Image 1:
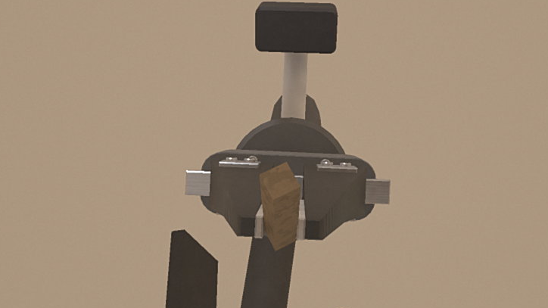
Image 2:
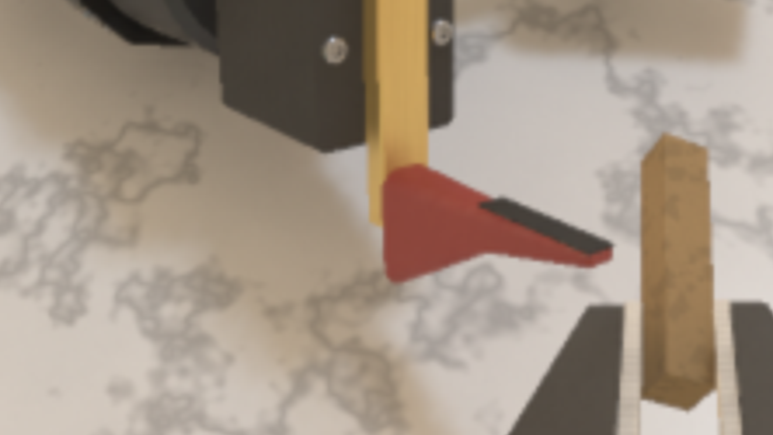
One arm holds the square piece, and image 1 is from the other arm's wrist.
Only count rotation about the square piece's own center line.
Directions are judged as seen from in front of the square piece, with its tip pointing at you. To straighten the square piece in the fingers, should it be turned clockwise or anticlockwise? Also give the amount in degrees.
Clockwise, 30 degrees
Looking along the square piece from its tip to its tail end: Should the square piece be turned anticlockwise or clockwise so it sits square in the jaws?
Clockwise
